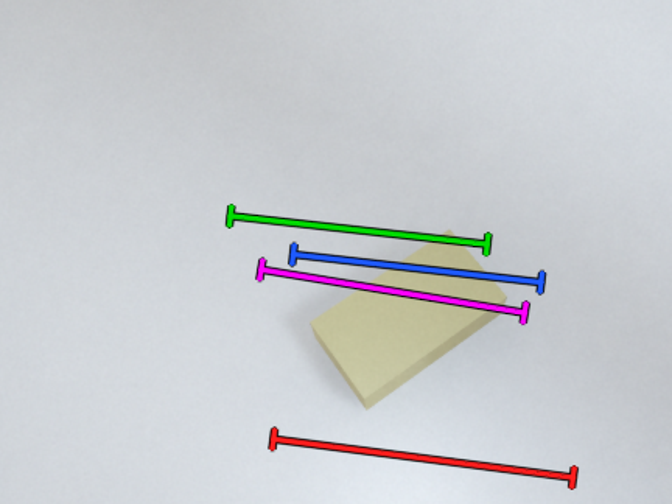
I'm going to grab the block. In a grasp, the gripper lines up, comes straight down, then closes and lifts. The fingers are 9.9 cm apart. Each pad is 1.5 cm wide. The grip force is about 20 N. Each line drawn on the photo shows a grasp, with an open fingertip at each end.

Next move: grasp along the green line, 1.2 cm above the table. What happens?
A finger catches its edge, and pushes it aside.
